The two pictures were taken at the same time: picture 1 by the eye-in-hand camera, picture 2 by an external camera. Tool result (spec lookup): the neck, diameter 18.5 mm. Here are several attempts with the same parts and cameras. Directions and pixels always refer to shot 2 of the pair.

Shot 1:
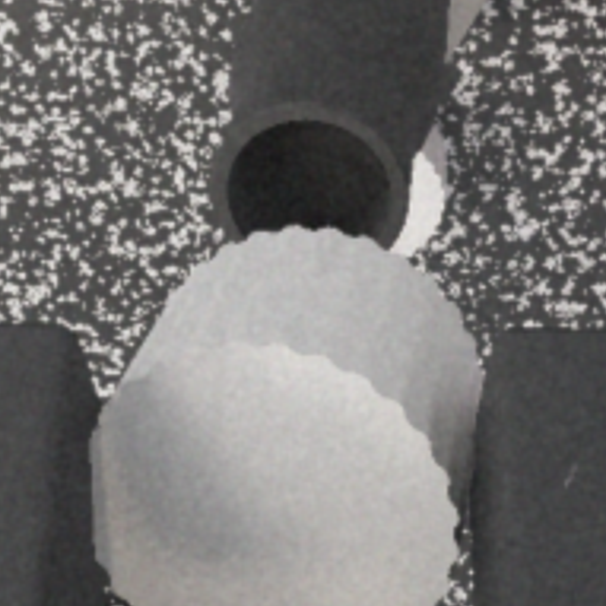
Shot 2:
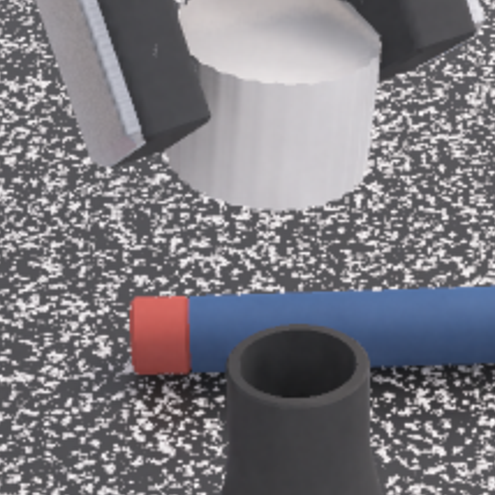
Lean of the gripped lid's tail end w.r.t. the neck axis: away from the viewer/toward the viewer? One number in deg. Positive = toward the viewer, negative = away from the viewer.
1
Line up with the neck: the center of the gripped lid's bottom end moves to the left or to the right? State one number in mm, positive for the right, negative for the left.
3.0
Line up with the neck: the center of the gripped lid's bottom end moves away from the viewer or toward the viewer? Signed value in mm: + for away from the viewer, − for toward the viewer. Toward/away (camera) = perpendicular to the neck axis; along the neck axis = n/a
3.7

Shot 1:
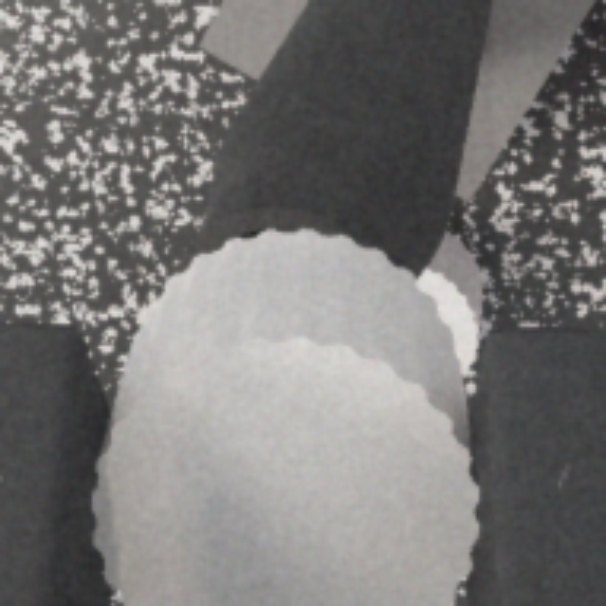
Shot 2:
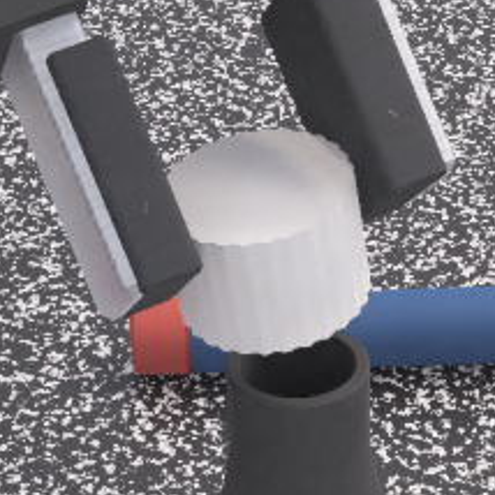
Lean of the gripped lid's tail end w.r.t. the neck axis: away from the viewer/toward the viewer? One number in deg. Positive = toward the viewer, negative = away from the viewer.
4
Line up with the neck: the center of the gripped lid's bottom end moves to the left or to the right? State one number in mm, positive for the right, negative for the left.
2.5
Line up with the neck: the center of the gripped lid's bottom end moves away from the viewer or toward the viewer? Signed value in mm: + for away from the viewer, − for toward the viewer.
2.3
